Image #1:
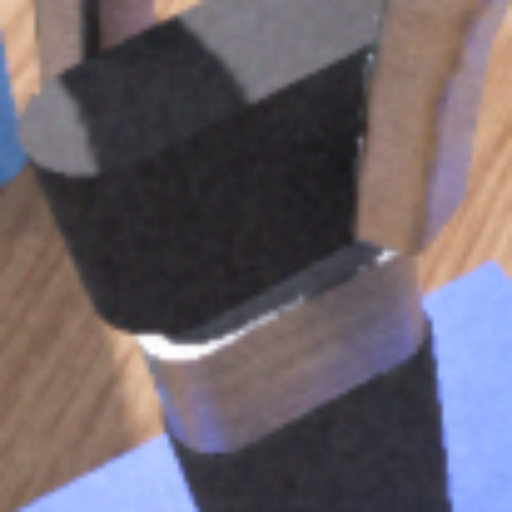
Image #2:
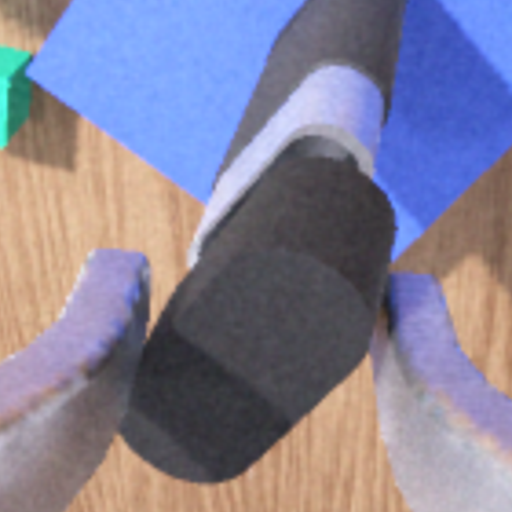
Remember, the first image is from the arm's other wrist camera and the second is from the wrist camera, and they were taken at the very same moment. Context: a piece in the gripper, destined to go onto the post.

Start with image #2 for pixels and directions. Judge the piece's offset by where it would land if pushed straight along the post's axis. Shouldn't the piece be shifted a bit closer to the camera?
Yes

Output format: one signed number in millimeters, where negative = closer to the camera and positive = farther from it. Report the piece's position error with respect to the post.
2

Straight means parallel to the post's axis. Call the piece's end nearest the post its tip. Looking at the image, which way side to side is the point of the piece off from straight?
Right

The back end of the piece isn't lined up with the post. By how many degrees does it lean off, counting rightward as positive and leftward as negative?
-4°

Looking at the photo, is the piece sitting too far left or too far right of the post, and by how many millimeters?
Too far right, 2 mm

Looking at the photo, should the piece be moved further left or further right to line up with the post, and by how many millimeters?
Further left, 2 mm

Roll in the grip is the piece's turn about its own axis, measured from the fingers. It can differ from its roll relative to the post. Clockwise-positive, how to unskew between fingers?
-30°

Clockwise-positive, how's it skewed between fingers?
+30°

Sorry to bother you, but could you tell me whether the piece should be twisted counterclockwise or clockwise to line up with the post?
Clockwise

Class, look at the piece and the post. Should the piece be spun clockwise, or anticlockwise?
clockwise
